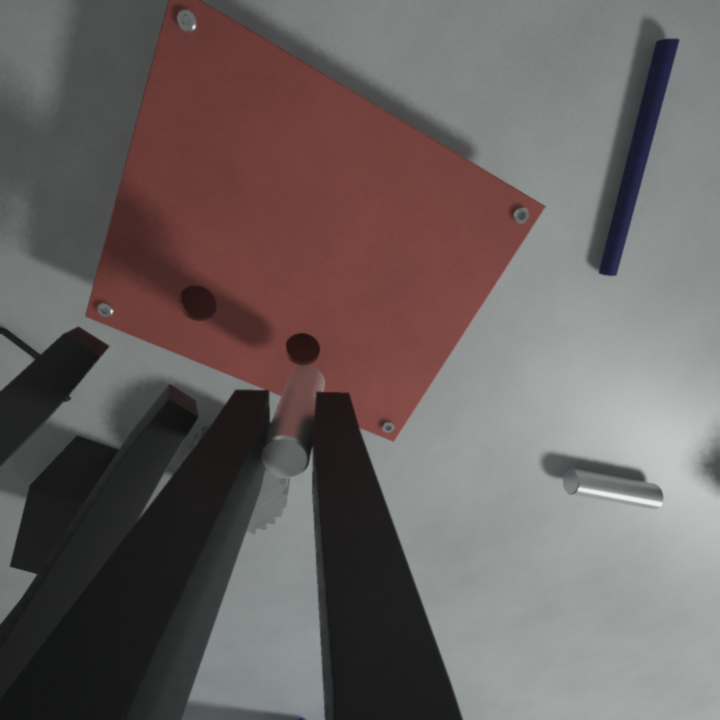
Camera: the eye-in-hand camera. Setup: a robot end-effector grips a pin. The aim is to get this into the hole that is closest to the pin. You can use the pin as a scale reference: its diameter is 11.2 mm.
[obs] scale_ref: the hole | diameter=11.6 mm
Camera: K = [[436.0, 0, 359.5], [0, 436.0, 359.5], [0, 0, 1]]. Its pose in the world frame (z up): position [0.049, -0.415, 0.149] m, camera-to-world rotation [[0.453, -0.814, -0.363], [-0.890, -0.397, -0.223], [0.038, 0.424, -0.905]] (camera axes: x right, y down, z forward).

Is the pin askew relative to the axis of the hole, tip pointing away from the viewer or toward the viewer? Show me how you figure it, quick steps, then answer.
Tip at (306, 381)
30 mm back along its center line: (291, 433)
If it were straight, that would be at (297, 438)
The difference has a component of 4.0 px toward the viewer
At about 3.39 px/mm, that's 4.0 / 3.39 = 1.2 mm
Its tail end leans asin(1.2 / 30) = 2° that way, so its tip points away from the viewer
So: Away

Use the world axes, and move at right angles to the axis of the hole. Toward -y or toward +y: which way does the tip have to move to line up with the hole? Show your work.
Move to the right ≈ -3.1 mm, along [0.26, -0.97, 0.00]
Move away from the viewer ≈ -4.8 mm, along [-0.97, -0.26, 0.00]
y: -3.1 × -0.97 + -4.8 × -0.26 = 4.3 mm
So: +y

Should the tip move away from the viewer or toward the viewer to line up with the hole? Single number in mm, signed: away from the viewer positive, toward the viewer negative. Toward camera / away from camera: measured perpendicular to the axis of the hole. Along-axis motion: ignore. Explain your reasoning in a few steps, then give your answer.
Tip at (306, 381), hole at (302, 349)
Gap along the axis ≈ 12.1 mm
Pushed straight in, it lands at (309, 364)
Its miss has a component of 13.1 px away from the viewer
Scale that way ≈ 2.74 px/mm
Offset = 13.1 / 2.74 = 4.8 mm
So: -4.8

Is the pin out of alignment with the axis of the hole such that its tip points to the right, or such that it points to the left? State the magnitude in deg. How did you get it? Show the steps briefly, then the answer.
Tip at (306, 381)
30 mm back along its center line: (291, 433)
If it were straight, that would be at (297, 438)
The difference has a component of 7.1 px to the left
At about 4.11 px/mm, that's 7.1 / 4.11 = 1.7 mm
Its tail end leans asin(1.7 / 30) = 3° that way, so its tip points to the right
So: 3° right

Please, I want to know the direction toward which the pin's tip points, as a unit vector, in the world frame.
[-0.02, -0.07, -1.00]

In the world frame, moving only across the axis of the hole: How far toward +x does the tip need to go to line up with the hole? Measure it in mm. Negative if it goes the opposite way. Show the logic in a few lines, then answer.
Move to the right ≈ -3.1 mm, along [0.26, -0.97, 0.00]
Move away from the viewer ≈ -4.8 mm, along [-0.97, -0.26, 0.00]
x: -3.1 × 0.26 + -4.8 × -0.97 = 3.8 mm
So: +3.8

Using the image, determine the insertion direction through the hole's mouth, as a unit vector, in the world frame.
[0.00, 0.00, -1.00]

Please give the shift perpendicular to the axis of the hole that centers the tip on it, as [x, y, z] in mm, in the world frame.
[3.8, 4.2, 0.0]
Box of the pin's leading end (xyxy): [290, 366, 323, 395]
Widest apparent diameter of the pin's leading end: 33 px
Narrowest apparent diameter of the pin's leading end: 29 px
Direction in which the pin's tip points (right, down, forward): [0.01, -0.38, 0.93]
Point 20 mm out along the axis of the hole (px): (296, 377)
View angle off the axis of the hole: 24°
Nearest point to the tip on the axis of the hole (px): (299, 365)
